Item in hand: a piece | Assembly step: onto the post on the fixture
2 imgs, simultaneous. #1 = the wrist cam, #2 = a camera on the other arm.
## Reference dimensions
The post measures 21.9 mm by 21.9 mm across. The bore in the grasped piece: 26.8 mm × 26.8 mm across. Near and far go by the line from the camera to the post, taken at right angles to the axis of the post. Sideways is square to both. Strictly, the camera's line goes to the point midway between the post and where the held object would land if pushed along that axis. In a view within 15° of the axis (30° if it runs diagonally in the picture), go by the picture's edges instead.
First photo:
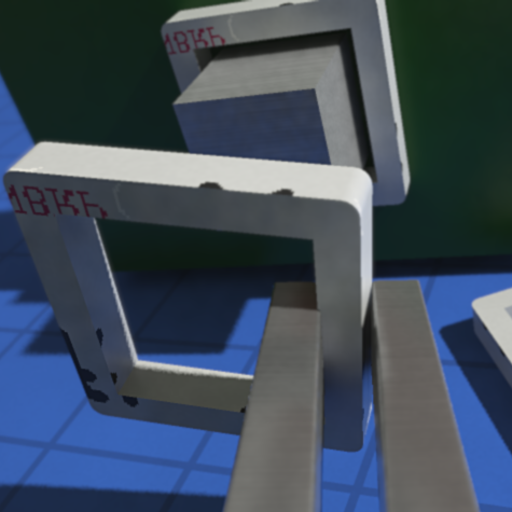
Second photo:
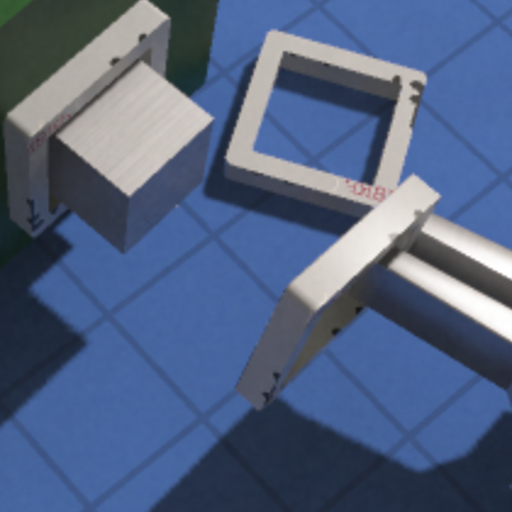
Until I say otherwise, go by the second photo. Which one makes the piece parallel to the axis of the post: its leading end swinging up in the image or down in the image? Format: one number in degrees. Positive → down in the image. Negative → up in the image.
1
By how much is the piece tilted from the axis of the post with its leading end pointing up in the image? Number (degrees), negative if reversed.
1
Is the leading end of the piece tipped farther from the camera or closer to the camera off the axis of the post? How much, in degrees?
1° closer
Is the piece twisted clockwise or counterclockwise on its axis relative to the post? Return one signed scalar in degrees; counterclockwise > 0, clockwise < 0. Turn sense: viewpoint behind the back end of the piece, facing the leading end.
-10
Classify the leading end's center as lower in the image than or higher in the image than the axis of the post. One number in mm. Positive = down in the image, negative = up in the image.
-4.1
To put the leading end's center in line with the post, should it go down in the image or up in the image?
down
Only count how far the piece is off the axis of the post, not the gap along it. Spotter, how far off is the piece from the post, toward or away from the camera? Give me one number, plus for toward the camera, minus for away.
-1.8 mm
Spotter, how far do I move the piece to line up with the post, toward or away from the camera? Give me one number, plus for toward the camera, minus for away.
+1.8 mm
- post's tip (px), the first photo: [261, 165]
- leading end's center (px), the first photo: [220, 292]
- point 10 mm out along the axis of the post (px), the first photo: [241, 199]
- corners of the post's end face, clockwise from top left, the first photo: [172, 104], [314, 88], [343, 223], [216, 230]
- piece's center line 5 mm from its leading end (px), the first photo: [205, 320]
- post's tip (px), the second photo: [167, 188]
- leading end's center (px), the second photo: [321, 284]
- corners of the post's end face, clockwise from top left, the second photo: [129, 196], [213, 118], [202, 181], [124, 255]
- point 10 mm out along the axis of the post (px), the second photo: [209, 222]
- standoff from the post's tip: 32.4 mm
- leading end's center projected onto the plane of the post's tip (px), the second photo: [184, 172]
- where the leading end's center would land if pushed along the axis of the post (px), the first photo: [288, 162]
